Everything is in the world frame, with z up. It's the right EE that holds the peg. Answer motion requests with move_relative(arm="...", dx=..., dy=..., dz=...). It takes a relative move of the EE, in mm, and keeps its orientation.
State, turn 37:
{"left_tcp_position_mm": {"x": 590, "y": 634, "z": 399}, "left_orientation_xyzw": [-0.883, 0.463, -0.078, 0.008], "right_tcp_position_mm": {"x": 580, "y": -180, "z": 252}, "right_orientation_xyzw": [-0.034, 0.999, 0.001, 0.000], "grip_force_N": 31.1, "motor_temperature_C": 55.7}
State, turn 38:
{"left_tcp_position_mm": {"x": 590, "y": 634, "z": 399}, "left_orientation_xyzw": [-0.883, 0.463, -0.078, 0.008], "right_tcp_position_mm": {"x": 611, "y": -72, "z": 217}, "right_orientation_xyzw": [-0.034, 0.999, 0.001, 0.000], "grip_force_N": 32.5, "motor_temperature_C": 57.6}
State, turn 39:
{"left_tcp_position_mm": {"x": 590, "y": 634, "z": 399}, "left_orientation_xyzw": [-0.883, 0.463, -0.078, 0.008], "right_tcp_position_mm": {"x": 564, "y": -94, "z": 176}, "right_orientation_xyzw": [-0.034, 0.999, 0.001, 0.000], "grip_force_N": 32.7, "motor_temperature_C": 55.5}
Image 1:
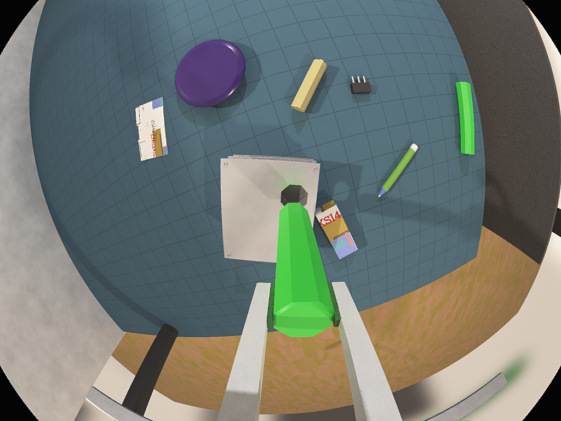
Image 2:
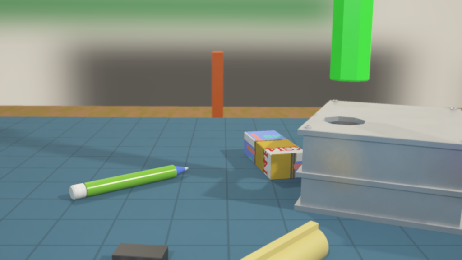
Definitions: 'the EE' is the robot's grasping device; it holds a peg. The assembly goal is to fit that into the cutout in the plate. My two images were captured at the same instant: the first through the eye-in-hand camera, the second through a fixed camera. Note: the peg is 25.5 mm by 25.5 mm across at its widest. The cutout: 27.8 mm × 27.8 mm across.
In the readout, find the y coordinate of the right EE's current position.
-94

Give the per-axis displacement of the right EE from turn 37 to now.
{"x": -16, "y": 86, "z": -76}
